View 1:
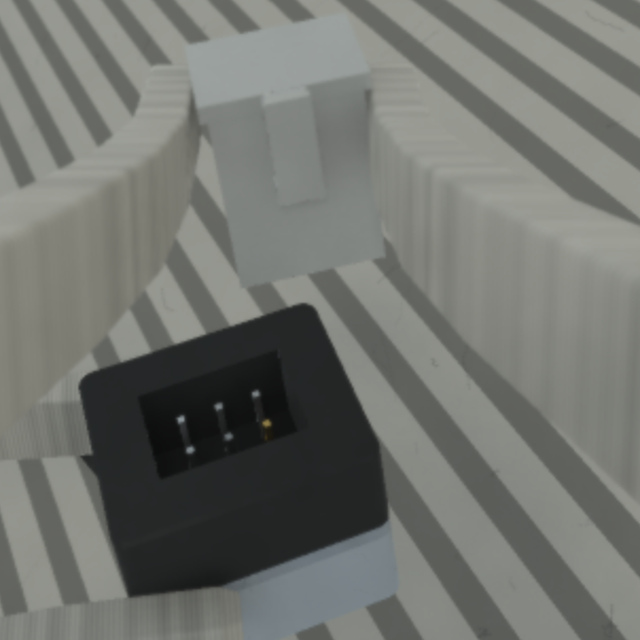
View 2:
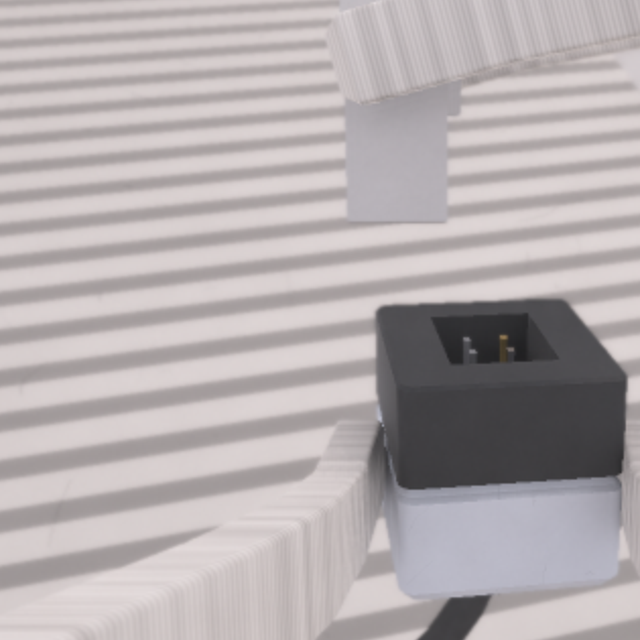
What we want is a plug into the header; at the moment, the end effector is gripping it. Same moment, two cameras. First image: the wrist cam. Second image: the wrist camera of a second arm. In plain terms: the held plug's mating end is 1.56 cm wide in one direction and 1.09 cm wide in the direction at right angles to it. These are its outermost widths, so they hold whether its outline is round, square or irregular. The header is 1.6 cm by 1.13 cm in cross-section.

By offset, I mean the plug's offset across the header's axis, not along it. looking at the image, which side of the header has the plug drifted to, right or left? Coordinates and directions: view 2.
left

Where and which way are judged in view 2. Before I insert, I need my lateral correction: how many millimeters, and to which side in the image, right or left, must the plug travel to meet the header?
10 mm, right

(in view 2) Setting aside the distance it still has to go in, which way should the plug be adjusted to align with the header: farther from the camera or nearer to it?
Nearer
